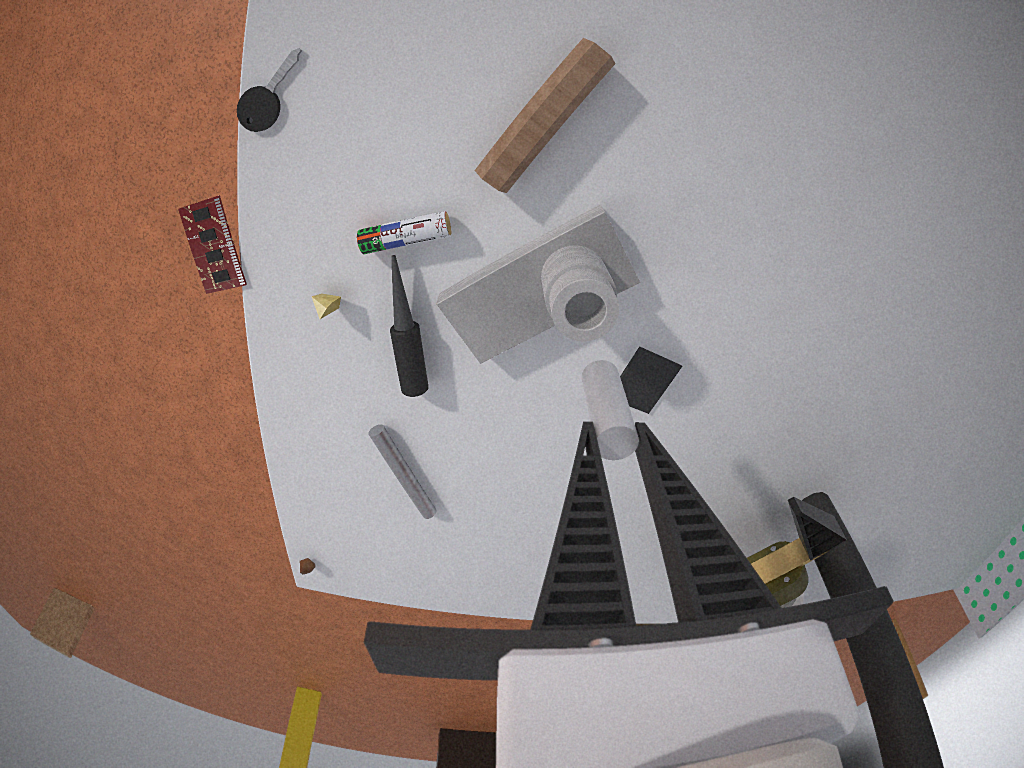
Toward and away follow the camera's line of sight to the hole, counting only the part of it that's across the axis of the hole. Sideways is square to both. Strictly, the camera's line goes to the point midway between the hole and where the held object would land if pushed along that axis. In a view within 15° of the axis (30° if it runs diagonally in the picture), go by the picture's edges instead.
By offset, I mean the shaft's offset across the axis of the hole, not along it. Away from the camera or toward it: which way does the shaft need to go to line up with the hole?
toward
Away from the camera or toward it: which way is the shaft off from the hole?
away
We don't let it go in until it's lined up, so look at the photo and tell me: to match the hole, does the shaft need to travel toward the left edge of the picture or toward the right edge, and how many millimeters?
Toward the right edge, 2.3 mm
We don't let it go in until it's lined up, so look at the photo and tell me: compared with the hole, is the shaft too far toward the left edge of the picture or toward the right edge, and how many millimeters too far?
Toward the left edge, 2.3 mm
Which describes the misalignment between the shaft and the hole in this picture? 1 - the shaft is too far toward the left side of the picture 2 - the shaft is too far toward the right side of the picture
1
